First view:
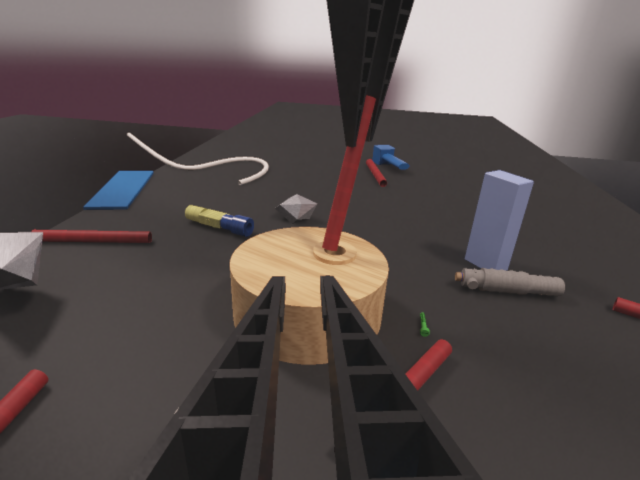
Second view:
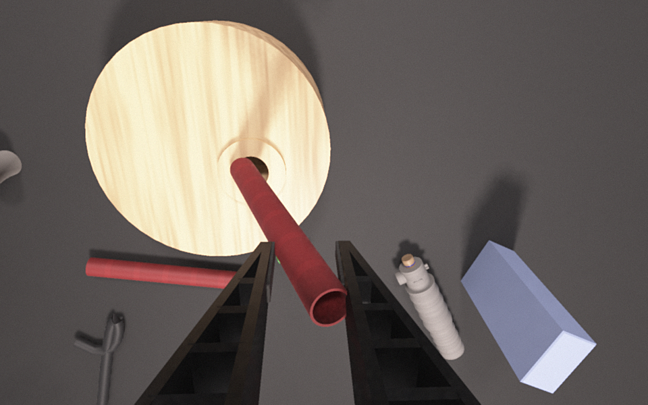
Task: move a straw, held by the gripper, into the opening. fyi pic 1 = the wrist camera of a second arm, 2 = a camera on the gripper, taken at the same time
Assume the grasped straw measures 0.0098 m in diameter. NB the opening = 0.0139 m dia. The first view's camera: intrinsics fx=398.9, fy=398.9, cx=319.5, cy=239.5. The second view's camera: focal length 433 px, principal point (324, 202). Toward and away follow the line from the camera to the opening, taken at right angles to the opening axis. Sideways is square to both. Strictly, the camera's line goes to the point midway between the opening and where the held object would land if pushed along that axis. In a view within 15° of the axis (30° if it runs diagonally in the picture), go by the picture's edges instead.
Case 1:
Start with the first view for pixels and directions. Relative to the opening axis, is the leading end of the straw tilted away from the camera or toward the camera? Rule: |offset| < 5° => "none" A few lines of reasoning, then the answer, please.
If it were straight, the straw would be seen about 62° from end-on
It's seen about 78° from end-on
Its back end leans 78 - 62 = 16° away from the camera, so its leading end points toward the camera
Answer: Toward
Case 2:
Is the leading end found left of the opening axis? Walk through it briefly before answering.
Leading end at (329, 248), opening at (335, 250)
Gap along the axis ≈ 1.7 mm
Pushed straight in, it lands at (329, 251)
Its miss has a component of 5.7 px left
Scale that way ≈ 1.59 px/mm
Offset = 5.7 / 1.59 = 3.6 mm
Answer: Yes
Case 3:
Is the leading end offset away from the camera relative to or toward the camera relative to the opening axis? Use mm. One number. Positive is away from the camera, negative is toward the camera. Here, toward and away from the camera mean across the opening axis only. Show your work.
The first view: leading end at (329, 248), opening at (335, 250)
The second view: leading end at (242, 169), opening at (251, 172)
Let g be the gap along the axis, d the offset away from the first view's camera, and s the offset to the right in the first view
s ≈ -3.6 mm
In the first view it looks 0.6 mm out along the axis: 0.88 g + 0.47 d = 0.6
In the second view it looks -0.1 mm out along the axis: 0.35 g - 0.72 d + 0.59 s = -0.1
Solving: g = 1.7 mm, d = -2.0 mm
Answer: -2.0
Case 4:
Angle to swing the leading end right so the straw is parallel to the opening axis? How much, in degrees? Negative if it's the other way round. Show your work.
Leading end at (329, 248)
50 mm back along its center line: (349, 169)
If it were straight, that would be at (334, 171)
The difference has a component of 15.1 px right
At about 1.71 px/mm, that's 15.1 / 1.71 = 8.8 mm
Its back end leans asin(8.8 / 50) = 10° that way, so its leading end points left
Answer: 10
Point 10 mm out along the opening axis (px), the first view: (336, 235)
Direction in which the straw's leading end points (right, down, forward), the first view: [-0.24, 0.95, 0.19]
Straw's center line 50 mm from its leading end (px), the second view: (276, 222)
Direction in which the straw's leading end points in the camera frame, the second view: [-0.37, -0.39, 0.85]
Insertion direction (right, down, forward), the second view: [-0.04, -0.40, 0.92]
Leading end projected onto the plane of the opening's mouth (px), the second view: (242, 167)
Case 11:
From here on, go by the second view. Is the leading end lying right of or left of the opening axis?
Left
